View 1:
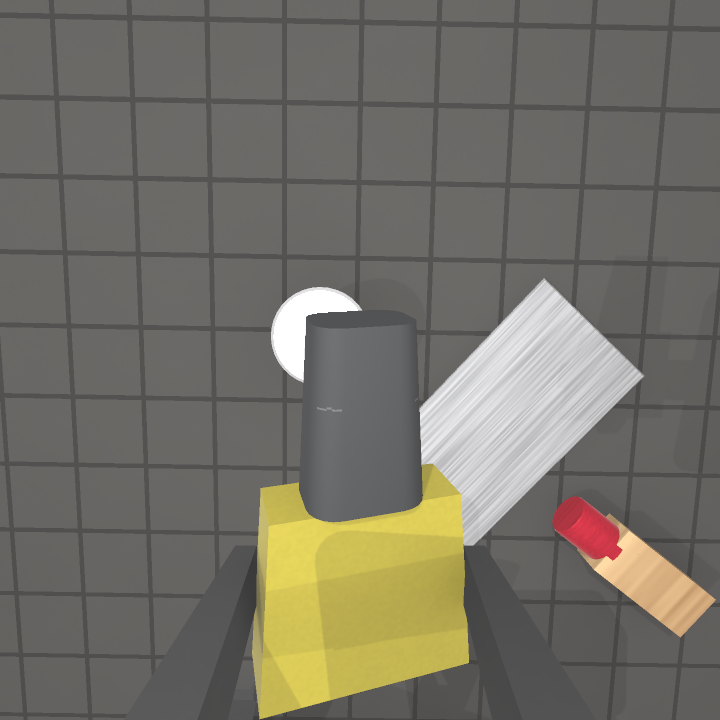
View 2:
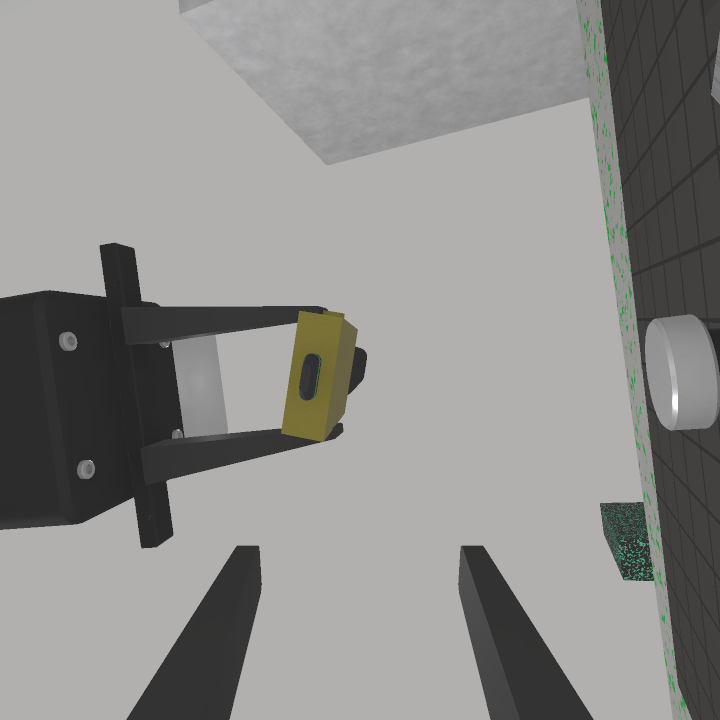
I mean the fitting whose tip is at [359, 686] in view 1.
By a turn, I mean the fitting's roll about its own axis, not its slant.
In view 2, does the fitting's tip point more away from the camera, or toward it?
Toward
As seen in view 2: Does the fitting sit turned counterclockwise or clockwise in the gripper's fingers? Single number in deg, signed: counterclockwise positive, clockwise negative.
-17
